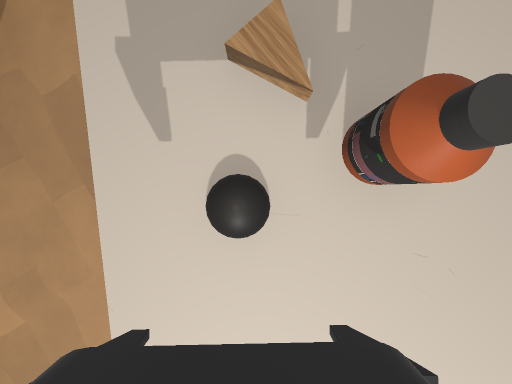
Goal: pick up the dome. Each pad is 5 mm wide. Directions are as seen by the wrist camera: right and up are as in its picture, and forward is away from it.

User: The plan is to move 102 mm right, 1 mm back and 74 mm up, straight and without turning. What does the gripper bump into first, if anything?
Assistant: Nothing
